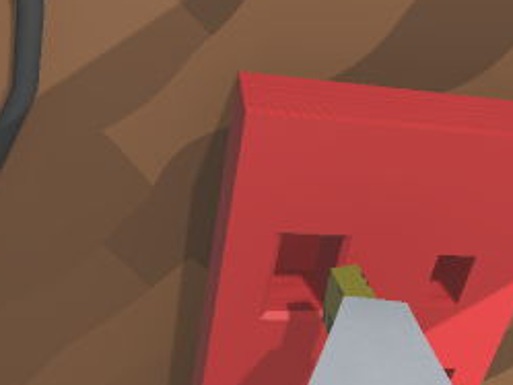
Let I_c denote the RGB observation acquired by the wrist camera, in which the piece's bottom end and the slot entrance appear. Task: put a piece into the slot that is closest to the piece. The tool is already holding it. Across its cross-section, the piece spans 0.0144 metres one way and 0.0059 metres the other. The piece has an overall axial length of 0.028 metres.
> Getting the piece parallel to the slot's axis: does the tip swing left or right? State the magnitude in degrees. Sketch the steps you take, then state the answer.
Tip at (337,289)
10 mm back along its center line: (355,323)
If it were straight, that would be at (347,324)
The difference has a component of 8.4 px right
At about 5.09 px/mm, that's 8.4 / 5.09 = 1.7 mm
Its tail end leans asin(1.7 / 10) = 10° that way, so its tip points left
So: Right, 10°
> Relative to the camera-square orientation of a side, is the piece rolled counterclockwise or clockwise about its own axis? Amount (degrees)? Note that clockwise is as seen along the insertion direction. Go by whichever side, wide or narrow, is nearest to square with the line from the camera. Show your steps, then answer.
Across its tip, its midline runs from (328,290) to (345,287)
Square to the camera, that would run from (329,293) to (345,284)
So it's rolled about 27° clockwise
So: Clockwise, 27°
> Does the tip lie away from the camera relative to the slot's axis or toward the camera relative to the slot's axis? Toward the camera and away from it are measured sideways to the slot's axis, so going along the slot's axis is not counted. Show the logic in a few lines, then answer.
Tip at (337,289), slot at (305,278)
Gap along the axis ≈ 6.8 mm
Pushed straight in, it lands at (331,267)
Its miss has a component of 4.1 px toward the camera
Scale that way ≈ 3.4 px/mm
Offset = 4.1 / 3.4 = 1.2 mm
So: Toward
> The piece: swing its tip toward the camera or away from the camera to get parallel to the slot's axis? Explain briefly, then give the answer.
If it were straight, the piece would be seen about 45° from end-on
It's seen about 50° from end-on
Its tail end leans 50 - 45 = 5° away from the camera, so its tip points toward the camera
So: Away
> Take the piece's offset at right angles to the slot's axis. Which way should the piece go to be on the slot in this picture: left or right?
left
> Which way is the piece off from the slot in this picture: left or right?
right
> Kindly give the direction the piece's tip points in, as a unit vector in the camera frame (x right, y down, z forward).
[-0.39, -0.57, 0.73]
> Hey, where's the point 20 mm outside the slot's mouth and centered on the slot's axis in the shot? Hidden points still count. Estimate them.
(321,348)
